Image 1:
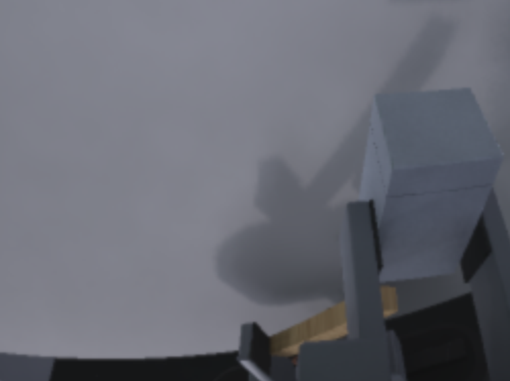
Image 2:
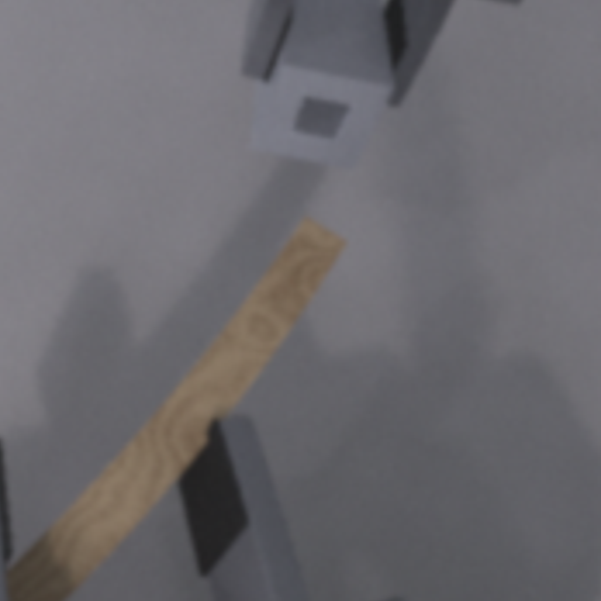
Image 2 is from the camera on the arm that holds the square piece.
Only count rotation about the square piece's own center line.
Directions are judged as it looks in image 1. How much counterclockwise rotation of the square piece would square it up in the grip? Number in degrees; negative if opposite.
10

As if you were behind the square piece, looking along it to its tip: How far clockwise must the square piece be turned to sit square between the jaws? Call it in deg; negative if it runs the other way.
10

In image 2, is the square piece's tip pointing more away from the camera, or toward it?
Away
